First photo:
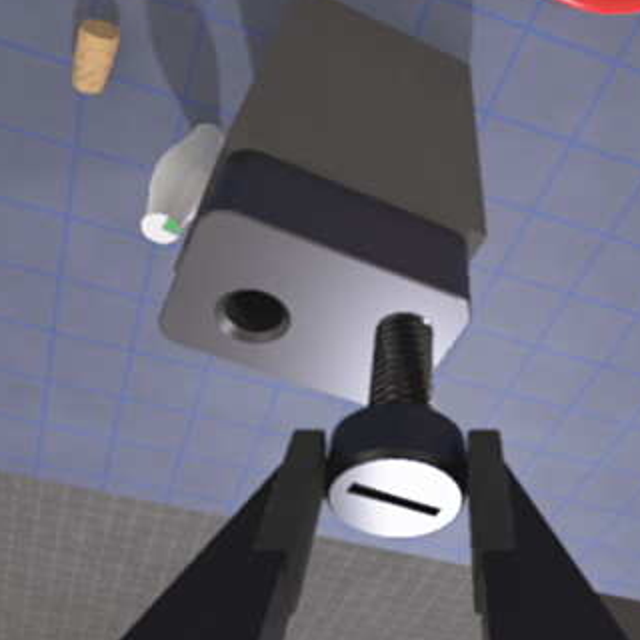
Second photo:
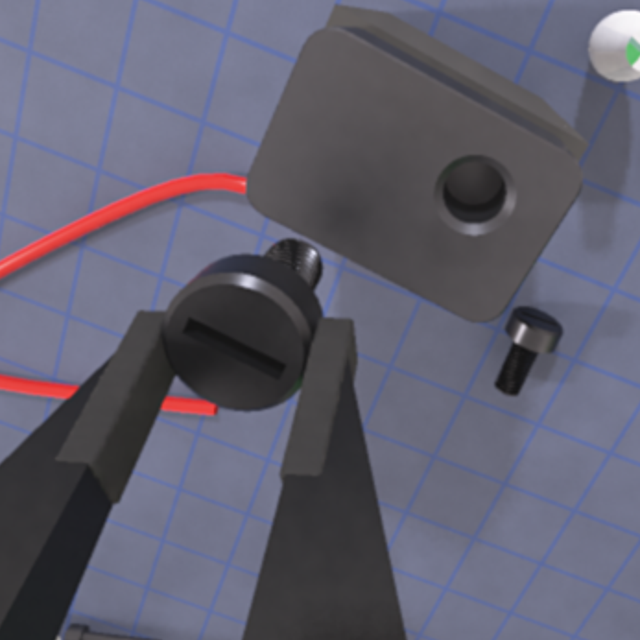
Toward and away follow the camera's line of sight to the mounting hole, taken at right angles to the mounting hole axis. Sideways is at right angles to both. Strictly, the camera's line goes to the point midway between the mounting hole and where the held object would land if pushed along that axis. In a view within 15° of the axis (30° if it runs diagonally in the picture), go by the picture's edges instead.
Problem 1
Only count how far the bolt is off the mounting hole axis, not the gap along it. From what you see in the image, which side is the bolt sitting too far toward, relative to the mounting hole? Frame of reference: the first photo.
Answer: The right

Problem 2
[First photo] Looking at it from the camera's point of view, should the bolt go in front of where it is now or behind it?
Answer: behind
